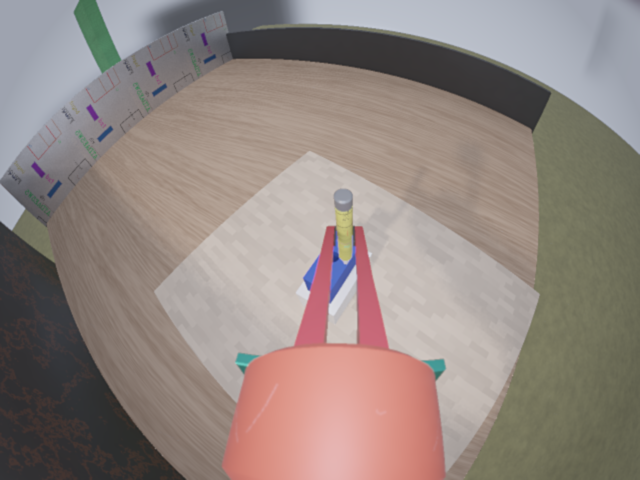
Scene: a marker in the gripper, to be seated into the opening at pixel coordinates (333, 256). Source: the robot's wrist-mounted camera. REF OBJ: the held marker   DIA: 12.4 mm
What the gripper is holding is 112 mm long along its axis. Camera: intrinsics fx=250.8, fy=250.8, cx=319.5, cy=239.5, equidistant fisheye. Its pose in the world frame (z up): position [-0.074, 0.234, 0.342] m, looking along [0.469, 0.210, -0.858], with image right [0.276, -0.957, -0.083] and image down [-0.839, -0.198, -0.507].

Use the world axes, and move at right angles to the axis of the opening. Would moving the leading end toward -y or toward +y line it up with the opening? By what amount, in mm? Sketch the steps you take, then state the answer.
Move to the right ≈ -12.7 mm, along [0.27, -0.96, 0.00]
Move away from the viewer ≈ 15.5 mm, along [0.96, 0.27, 0.00]
y: -12.7 × -0.96 + 15.5 × 0.27 = 16.4 mm
Answer: 16.4 mm +y
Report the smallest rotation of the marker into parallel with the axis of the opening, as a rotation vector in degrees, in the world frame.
[1, 2, 0]
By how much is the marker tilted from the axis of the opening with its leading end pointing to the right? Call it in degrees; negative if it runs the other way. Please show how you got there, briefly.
Leading end at (345, 264)
50 mm back along its center line: (345, 241)
If it were straight, that would be at (346, 239)
The difference has a component of 1.3 px to the left
At about 1.18 px/mm, that's 1.3 / 1.18 = 1.1 mm
Its rear end leans asin(1.1 / 50) = 1° that way, so its leading end points to the right
Answer: 1
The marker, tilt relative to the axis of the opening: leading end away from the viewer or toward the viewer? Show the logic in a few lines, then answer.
If it were straight, the marker would be seen about 25° from end-on
It's seen about 23° from end-on
Its rear end leans 25 - 23 = 2° toward the viewer, so its leading end points away from the viewer
Answer: Away
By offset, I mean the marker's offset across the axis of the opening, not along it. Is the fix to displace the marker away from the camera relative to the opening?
Yes
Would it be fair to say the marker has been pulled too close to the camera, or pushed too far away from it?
pulled
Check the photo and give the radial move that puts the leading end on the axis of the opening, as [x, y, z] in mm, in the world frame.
[11.5, 16.5, 0.0]
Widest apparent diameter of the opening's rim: 12 px
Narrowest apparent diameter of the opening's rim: 11 px
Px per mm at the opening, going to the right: 0.9
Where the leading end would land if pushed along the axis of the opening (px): (345, 269)
